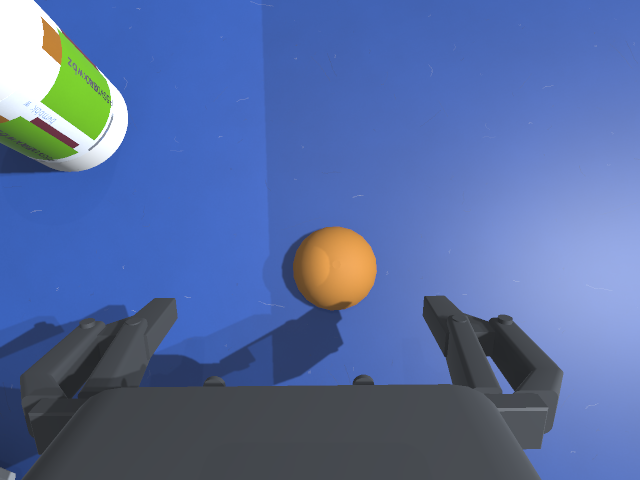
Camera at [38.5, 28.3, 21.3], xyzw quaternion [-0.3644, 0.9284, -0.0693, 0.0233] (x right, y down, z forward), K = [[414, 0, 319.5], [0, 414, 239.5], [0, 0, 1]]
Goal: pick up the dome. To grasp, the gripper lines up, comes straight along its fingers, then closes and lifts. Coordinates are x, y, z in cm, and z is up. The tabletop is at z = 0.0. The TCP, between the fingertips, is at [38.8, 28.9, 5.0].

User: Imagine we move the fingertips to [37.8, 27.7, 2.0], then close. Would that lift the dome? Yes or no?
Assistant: No

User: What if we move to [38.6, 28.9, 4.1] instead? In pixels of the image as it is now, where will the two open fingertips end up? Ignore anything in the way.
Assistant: [187, 311] and [420, 309]

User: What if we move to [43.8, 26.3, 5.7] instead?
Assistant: [129, 171] and [375, 169]

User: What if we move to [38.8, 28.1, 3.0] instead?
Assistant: [205, 293] and [423, 292]

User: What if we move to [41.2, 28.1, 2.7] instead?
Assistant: [169, 257] and [381, 256]

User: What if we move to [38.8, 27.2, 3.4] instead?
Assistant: [216, 277] and [437, 275]

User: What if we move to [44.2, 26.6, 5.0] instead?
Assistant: [123, 175] and [359, 174]

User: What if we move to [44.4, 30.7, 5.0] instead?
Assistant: [45, 244] and [287, 242]
